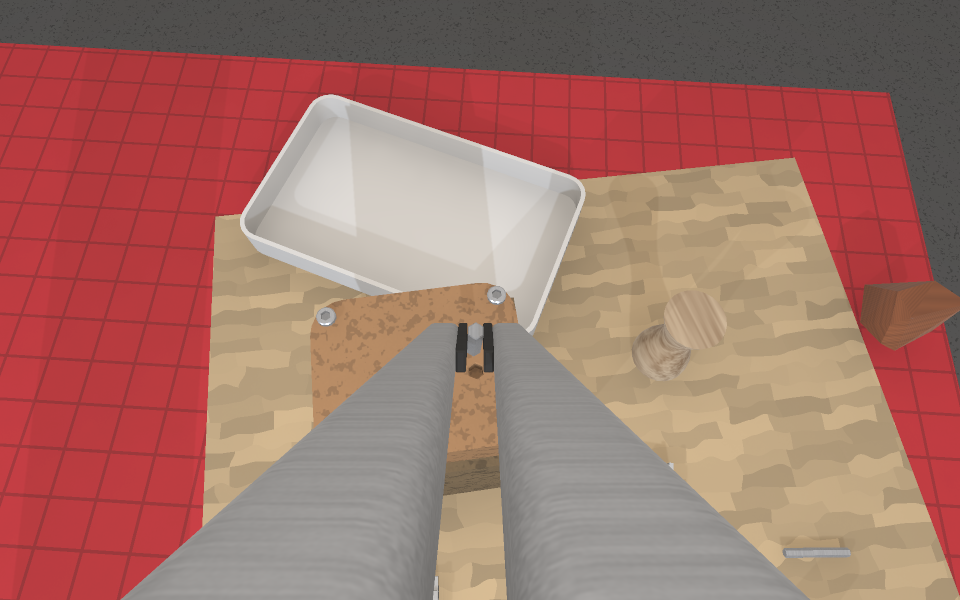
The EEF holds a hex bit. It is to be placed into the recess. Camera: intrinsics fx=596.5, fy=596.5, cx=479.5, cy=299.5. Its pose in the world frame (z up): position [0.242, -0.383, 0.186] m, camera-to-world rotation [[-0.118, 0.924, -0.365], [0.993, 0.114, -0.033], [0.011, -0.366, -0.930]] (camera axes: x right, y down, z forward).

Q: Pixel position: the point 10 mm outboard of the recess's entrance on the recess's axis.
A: [476, 361]
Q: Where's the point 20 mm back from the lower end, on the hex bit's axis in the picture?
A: [474, 338]
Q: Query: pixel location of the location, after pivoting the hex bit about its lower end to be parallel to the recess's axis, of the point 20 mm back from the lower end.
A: [473, 327]
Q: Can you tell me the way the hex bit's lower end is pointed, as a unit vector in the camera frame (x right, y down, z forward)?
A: [-0.03, 0.22, 0.97]
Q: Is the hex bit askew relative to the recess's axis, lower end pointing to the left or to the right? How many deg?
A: 1° left
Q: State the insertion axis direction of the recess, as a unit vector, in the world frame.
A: [0.00, 0.00, -1.00]
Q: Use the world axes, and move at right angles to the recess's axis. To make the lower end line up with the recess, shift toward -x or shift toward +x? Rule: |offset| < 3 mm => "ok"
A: +x
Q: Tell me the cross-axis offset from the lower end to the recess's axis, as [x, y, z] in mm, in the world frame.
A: [4.1, 1.3, 0.0]
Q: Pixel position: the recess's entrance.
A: [476, 370]
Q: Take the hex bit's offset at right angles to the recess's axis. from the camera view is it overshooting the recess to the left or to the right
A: to the left
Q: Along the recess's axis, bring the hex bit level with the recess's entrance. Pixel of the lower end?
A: [473, 357]
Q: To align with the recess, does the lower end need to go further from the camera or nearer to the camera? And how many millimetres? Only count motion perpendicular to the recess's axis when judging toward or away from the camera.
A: 4 mm nearer
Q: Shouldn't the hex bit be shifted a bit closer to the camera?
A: Yes
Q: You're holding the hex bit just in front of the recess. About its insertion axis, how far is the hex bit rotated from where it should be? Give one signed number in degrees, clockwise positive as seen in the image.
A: +8°
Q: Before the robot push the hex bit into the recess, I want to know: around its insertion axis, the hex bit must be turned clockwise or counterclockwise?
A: Counterclockwise
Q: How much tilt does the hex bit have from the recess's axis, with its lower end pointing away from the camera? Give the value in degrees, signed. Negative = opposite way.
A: 9
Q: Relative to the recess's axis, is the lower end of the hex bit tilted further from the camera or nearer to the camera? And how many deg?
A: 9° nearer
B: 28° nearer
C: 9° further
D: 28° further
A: C
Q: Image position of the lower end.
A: [473, 349]
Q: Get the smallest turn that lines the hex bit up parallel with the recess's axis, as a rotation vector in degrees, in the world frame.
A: [2, -8, 0]
